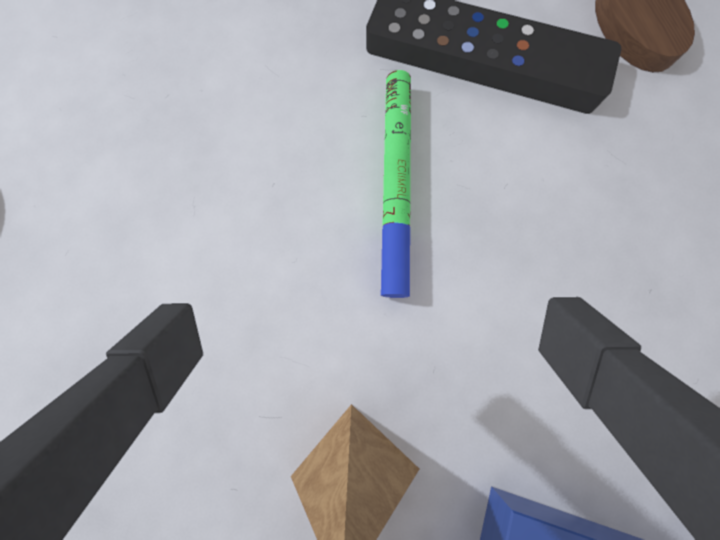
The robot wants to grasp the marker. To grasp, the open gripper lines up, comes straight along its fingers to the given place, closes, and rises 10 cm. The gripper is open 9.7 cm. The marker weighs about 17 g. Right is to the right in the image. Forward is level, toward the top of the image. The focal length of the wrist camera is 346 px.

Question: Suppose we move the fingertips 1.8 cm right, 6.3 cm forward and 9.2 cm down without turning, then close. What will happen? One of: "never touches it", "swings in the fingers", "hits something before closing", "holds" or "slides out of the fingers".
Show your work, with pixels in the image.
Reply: Open fingertips: (316, 227) and (483, 224)
Their height above the table: 0.8 cm
Way in: clear.
The fingers overlap it by 1.6 cm from their tips.
Width at the pads: 1.5 cm
Once gripped, the pads press on it head-on.
Weight: about 17 g
Center of mass: (397, 180)
The pads can hold that.
Answer: holds
